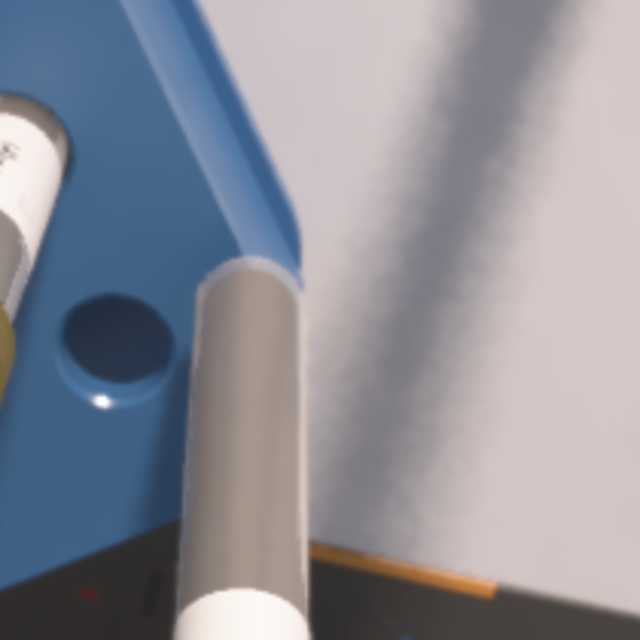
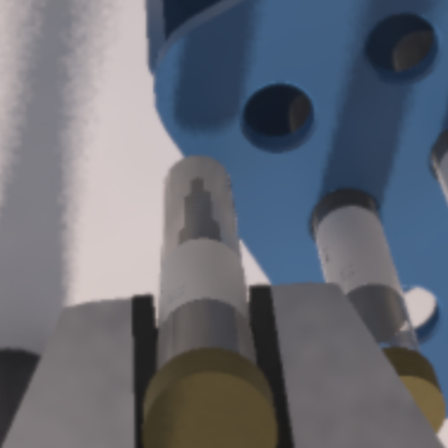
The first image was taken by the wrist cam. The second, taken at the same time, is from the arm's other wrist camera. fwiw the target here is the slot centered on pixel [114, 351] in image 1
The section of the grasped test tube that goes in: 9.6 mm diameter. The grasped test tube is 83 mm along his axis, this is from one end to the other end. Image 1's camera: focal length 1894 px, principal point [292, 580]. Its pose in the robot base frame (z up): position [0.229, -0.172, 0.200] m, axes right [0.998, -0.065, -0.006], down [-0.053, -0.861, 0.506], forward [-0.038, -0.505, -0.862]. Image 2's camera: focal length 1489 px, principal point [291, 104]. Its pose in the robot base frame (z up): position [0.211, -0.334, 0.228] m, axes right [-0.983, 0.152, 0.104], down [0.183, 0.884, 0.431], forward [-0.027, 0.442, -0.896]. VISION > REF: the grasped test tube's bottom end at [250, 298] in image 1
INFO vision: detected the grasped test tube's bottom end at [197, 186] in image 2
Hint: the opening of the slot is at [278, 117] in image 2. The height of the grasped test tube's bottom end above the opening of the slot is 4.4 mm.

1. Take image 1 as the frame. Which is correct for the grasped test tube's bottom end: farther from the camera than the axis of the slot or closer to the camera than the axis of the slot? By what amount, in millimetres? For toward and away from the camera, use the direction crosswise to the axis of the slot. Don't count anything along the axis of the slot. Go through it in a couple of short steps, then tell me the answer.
Image 1: leading end at [250, 298], slot at [114, 351]
Image 2: leading end at [197, 186], slot at [278, 117]
Let g be the gap along the axis, d the offset away from image 1's camera, and s the offset to the right in image 1
s ≈ 11.2 mm
In image 1 it looks -7.1 mm out along the axis: 0.41 g + 0.91 d - 0.07 s = -7.1
In image 2 it looks 7.0 mm out along the axis: 0.45 g - 0.86 d - 0.23 s = 7.0
Solving: g = 4.3 mm, d = -8.9 mm
So: Closer, 8.9 mm
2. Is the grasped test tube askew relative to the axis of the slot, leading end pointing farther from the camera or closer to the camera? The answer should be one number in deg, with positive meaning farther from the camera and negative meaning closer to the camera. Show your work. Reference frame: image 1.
Leading end at [250, 298]
30 mm back along its center line: [244, 533]
If it were straight, that would be at [240, 453]
The difference has a component of 84.8 px farther from the camera
At about 11.89 px/mm, that's 84.8 / 11.89 = 7.1 mm
Its tail end leans asin(7.1 / 30) = 14° that way, so its leading end points closer to the camera
So: -14
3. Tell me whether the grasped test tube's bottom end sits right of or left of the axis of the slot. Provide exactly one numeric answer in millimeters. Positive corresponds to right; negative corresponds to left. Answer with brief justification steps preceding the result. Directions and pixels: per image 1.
Leading end at [250, 298], slot at [114, 351]
Gap along the axis ≈ 4.4 mm
Pushed straight in, it lands at [251, 279]
Its miss has a component of 125.3 px right
Scale that way ≈ 11.15 px/mm
Offset = 125.3 / 11.15 = 11.2 mm
So: 11.2
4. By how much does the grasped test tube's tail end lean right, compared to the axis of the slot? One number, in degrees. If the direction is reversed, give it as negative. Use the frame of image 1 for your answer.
3
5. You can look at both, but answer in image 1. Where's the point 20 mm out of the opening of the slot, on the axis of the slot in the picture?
[93, 449]
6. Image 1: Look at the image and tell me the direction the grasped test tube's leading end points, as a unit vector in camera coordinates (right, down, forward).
[0.00, -0.70, 0.71]
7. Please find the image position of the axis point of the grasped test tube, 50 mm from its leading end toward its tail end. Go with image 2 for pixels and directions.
[203, 306]
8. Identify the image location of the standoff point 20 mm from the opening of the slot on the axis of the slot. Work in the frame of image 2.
[293, 185]
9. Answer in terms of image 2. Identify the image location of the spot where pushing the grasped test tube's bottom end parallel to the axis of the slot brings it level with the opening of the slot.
[196, 171]
